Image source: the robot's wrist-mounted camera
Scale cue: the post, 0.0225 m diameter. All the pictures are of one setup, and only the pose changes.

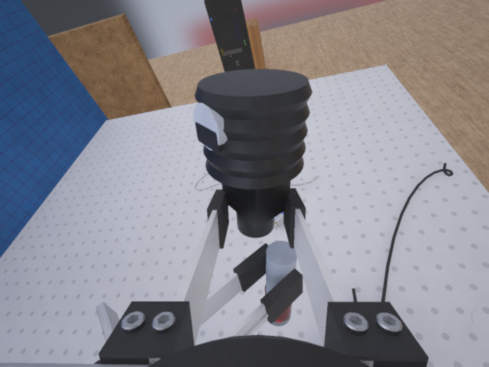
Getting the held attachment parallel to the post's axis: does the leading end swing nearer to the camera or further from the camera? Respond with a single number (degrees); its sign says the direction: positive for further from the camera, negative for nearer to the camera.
0.0
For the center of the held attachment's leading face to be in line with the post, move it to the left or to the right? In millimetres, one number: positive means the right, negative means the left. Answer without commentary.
19.2
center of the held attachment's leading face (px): (255, 224)
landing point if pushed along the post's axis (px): (255, 242)
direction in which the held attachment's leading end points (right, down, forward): [0.04, 0.81, 0.58]

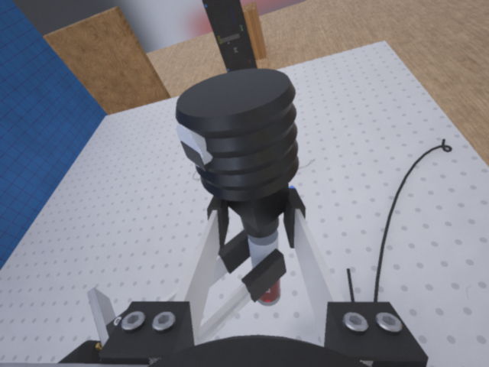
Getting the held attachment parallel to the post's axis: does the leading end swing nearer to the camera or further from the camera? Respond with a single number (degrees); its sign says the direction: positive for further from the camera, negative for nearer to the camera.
-3.4
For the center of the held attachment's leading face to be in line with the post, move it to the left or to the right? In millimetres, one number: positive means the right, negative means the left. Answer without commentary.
0.7
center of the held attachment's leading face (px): (261, 222)
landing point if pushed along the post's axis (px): (261, 230)
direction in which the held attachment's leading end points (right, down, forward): [0.18, 0.74, 0.65]

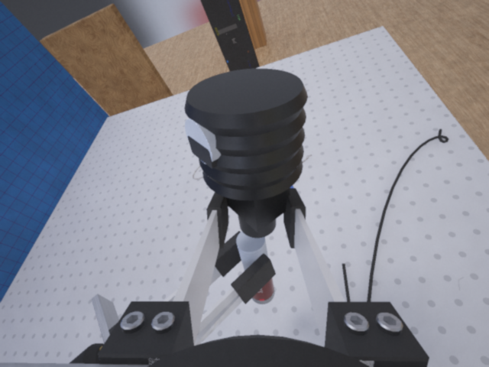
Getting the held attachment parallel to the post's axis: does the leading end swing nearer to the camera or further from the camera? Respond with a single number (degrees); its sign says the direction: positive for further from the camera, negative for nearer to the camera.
-1.7
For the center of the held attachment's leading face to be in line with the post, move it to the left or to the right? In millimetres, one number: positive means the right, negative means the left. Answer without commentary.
-7.7
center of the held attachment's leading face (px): (257, 223)
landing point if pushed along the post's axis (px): (260, 238)
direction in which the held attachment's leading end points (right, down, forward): [0.10, 0.74, 0.66]

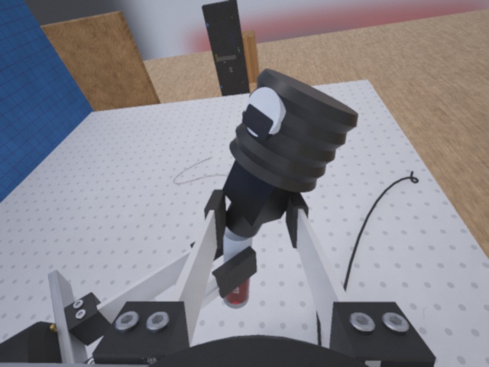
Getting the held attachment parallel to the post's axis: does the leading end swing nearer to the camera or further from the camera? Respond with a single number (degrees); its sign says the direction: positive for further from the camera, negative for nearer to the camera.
1.9
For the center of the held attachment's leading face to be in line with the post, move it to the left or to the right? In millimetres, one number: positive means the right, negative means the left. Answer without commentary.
-1.9
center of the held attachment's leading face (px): (241, 223)
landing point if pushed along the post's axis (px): (240, 234)
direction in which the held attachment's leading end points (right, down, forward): [-0.38, 0.79, 0.49]

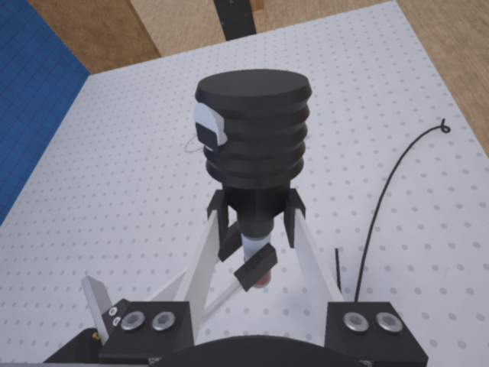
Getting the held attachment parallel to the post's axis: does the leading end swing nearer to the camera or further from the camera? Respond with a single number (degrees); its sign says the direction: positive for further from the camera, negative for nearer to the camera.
11.1
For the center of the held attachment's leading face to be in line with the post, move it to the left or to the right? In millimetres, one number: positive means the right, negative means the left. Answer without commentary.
0.0
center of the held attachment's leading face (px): (255, 224)
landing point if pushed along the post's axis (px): (255, 227)
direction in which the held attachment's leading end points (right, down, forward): [0.04, 0.81, 0.58]

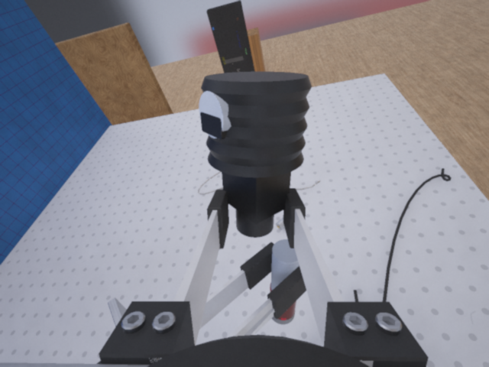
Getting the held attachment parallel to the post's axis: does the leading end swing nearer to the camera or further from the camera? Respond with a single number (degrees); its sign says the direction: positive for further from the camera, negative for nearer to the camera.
5.4
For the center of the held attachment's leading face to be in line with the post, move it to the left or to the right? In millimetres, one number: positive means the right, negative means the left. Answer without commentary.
24.2
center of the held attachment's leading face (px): (254, 225)
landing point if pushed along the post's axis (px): (255, 249)
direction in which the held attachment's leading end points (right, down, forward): [0.01, 0.88, 0.48]

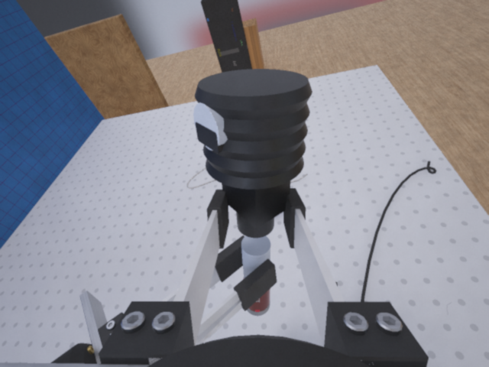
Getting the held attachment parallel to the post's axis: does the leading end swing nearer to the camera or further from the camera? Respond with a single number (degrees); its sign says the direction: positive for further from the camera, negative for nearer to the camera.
0.0
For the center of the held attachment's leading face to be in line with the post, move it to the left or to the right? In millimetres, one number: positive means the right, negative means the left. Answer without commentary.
0.0
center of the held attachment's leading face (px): (255, 224)
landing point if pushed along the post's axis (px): (256, 243)
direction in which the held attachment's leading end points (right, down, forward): [0.04, 0.81, 0.58]

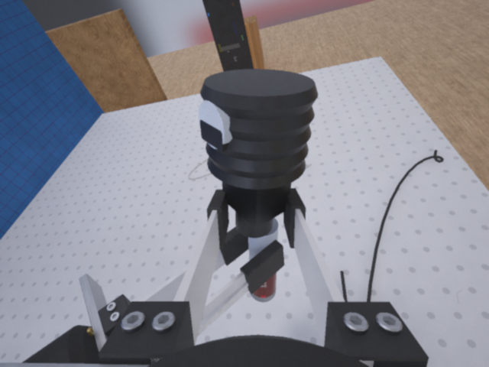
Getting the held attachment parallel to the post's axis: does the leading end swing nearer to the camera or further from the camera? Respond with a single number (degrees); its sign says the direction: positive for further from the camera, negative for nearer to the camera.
0.2
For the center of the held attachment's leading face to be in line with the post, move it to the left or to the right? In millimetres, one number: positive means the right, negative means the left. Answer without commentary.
6.5
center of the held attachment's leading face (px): (253, 224)
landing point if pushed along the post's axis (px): (254, 227)
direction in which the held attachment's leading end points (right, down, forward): [0.00, 0.81, 0.58]
